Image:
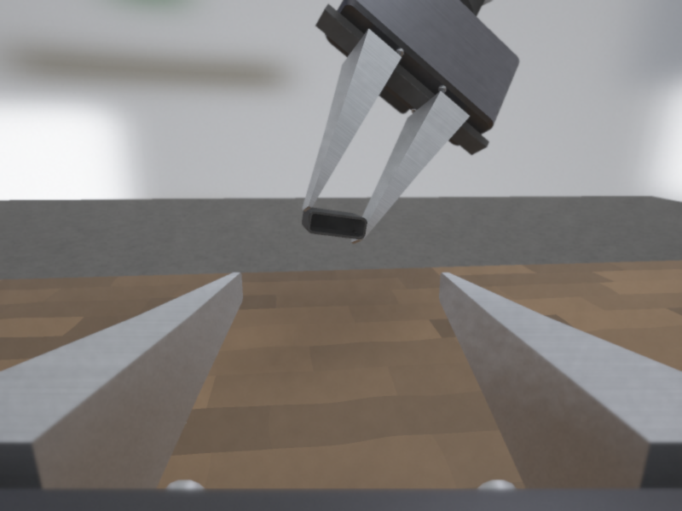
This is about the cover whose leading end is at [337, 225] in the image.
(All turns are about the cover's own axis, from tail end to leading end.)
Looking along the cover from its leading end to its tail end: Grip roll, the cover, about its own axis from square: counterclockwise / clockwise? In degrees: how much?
26° counterclockwise

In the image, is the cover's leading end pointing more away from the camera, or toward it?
toward

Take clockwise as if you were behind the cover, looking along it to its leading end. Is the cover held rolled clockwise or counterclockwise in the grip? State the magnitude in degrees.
26° clockwise

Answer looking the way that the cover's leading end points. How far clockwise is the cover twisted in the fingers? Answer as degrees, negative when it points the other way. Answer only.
+26

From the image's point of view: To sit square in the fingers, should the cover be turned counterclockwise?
no
